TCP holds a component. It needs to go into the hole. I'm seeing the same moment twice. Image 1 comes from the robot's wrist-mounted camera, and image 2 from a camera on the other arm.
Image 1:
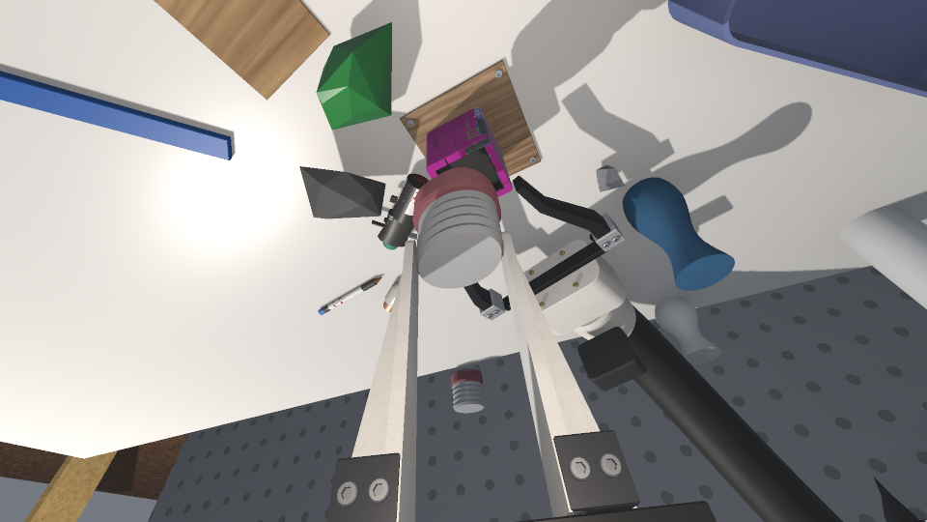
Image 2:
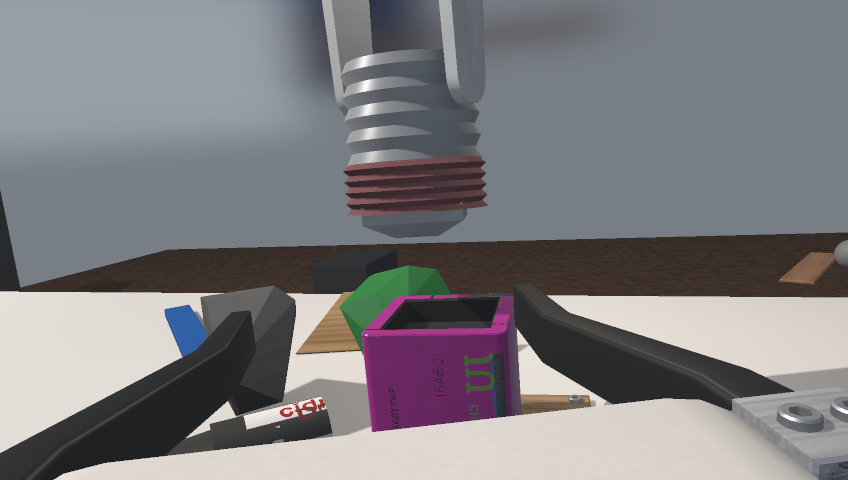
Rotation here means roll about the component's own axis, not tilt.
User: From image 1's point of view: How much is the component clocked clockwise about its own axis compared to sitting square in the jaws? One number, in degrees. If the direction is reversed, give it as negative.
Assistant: -29.6
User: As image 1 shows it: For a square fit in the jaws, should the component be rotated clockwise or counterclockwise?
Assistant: Clockwise
